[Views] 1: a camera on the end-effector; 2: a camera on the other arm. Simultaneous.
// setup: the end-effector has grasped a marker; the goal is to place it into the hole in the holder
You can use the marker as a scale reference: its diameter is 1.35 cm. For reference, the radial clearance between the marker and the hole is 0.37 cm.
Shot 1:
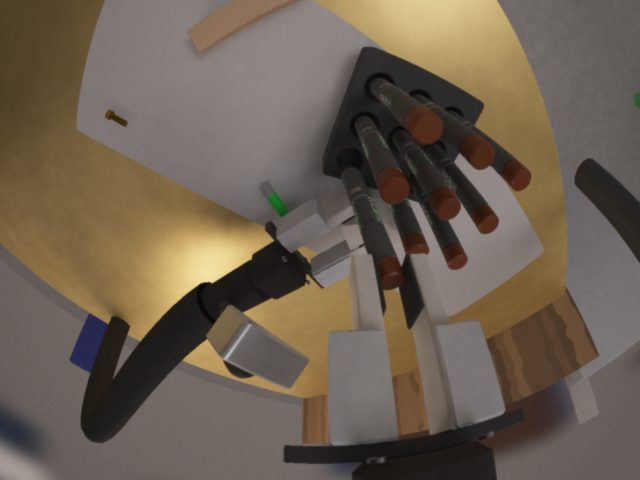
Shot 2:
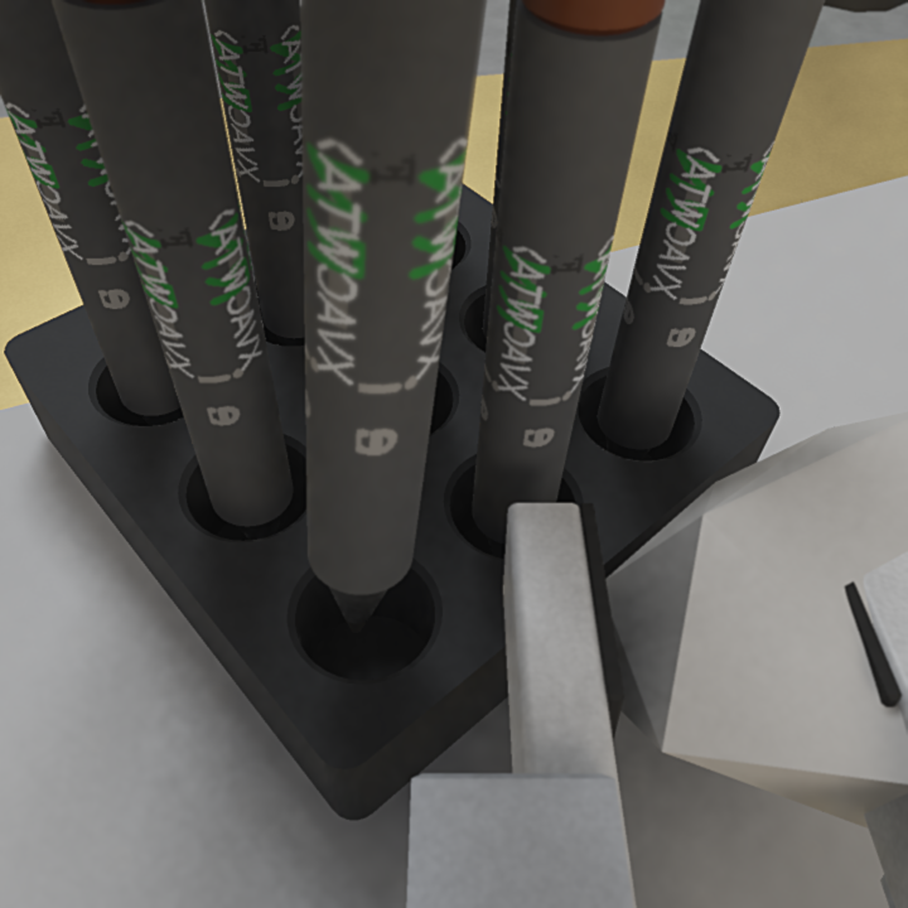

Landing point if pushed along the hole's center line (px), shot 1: [345, 162]
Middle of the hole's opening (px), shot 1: [350, 161]
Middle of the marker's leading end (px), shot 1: [345, 163]
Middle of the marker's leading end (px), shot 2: [356, 629]
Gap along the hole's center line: 2 mm
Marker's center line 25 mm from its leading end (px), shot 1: [352, 179]
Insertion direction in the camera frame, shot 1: [0.00, -0.68, 0.73]

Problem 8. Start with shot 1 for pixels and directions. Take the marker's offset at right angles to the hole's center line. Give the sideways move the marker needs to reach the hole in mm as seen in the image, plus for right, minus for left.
+4 mm
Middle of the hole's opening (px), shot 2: [365, 610]

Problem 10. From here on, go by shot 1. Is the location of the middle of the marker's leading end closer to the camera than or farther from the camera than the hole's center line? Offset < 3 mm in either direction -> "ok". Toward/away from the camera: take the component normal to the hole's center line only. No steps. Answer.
ok
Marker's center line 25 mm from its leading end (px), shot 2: [362, 521]

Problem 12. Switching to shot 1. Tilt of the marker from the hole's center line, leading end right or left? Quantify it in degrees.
6 degrees left

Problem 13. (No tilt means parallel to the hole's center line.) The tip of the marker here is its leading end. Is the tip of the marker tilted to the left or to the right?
The tip is tilted to the left.
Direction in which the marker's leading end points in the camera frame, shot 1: [-0.11, -0.69, 0.71]
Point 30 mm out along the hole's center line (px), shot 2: [354, 493]
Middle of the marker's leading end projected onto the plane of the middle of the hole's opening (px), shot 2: [356, 635]
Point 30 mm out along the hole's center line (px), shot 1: [354, 180]

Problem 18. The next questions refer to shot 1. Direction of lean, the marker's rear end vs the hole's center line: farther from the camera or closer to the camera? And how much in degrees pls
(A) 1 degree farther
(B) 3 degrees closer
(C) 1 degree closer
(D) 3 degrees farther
D

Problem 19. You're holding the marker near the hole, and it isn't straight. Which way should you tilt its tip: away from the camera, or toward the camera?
away
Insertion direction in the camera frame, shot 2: [-0.03, 0.62, 0.78]

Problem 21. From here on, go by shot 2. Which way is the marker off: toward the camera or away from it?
Toward the camera, 4 mm.

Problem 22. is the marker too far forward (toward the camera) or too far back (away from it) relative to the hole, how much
too far forward, 4 mm
